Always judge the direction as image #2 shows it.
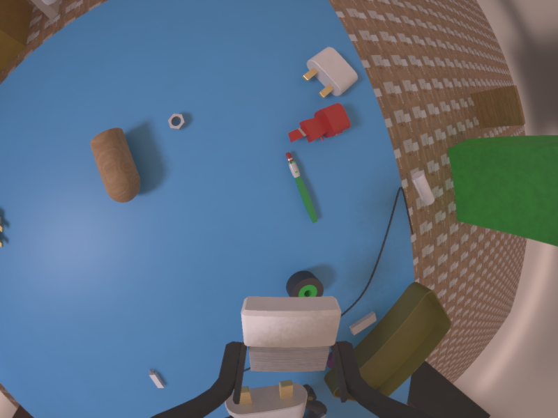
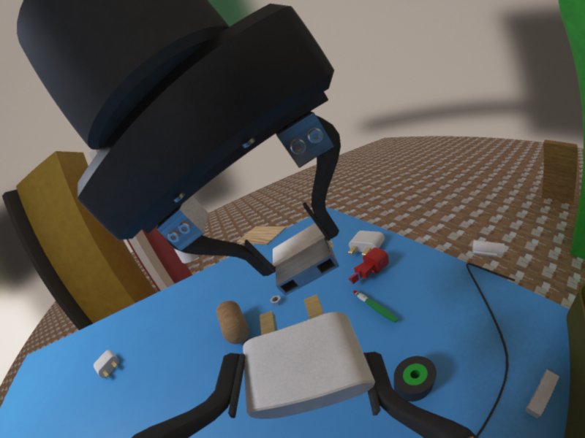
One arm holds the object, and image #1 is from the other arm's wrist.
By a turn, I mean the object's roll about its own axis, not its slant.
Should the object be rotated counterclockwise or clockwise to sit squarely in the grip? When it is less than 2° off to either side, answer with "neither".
clockwise
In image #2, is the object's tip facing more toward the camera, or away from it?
away
